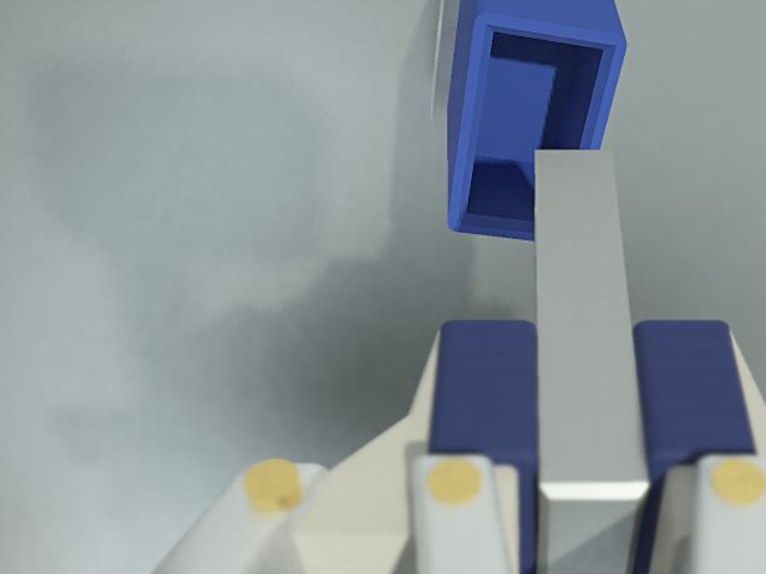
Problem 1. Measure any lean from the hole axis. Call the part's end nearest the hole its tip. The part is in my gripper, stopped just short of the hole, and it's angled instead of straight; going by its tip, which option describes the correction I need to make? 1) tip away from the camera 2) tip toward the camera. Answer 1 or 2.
1
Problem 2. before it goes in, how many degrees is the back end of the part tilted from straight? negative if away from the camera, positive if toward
-3°
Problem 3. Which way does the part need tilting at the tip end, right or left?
Left
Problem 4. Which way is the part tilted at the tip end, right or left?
Right
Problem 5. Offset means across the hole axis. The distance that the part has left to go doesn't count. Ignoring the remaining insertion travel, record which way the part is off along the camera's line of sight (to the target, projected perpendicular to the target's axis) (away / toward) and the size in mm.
Away, 3.5 mm
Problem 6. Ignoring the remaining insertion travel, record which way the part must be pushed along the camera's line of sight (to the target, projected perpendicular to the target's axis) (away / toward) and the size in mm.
Toward, 3.5 mm
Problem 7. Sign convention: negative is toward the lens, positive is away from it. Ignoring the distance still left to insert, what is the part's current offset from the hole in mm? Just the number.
3.5
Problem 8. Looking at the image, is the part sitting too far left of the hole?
No
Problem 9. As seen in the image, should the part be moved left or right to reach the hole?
Left
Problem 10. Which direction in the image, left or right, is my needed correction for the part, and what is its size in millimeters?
Left, 3.9 mm
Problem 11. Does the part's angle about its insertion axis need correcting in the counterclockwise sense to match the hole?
No.
